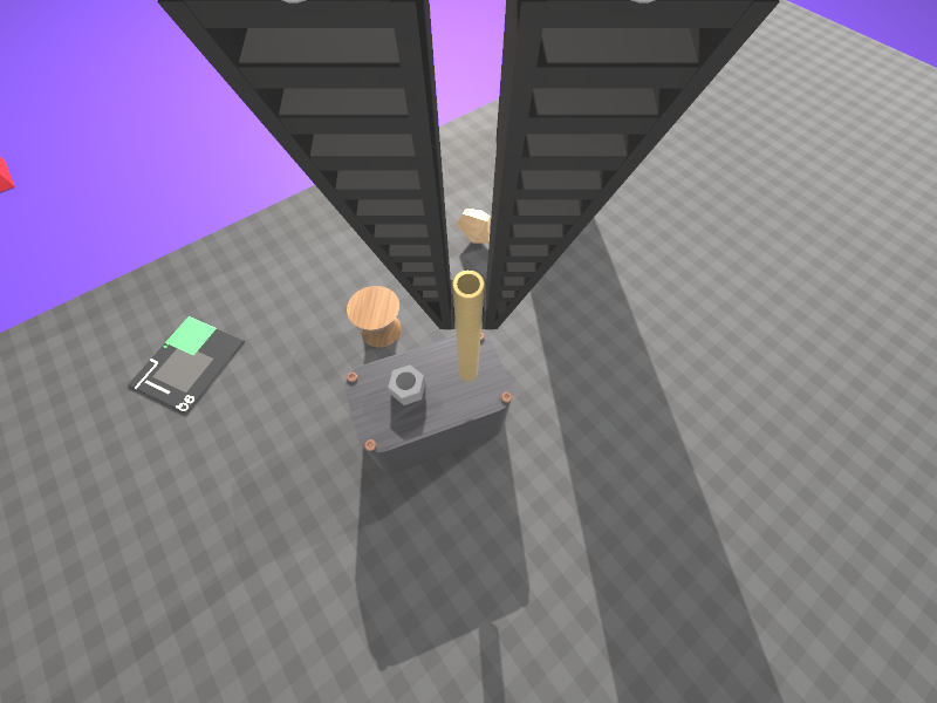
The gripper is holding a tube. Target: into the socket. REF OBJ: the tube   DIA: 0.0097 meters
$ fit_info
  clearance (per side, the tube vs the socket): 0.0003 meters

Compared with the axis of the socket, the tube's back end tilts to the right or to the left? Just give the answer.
Left

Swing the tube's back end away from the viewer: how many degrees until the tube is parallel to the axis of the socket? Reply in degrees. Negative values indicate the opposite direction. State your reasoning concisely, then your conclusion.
Tip at (468, 372)
50 mm back along its center line: (468, 336)
If it were straight, that would be at (469, 320)
The difference has a component of 14.5 px toward the viewer
At about 2.14 px/mm, that's 14.5 / 2.14 = 6.8 mm
Its back end leans asin(6.8 / 50) = 8° that way, so its tip points away from the viewer
Answer: 8

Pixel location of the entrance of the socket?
(405, 380)

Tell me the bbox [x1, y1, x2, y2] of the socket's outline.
[395, 371, 415, 390]

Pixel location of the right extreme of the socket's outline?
(415, 379)

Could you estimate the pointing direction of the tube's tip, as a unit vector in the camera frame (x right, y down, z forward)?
[0.00, 0.33, 0.94]

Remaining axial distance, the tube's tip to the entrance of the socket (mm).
2.8 mm

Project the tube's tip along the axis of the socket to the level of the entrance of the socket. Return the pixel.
(468, 374)
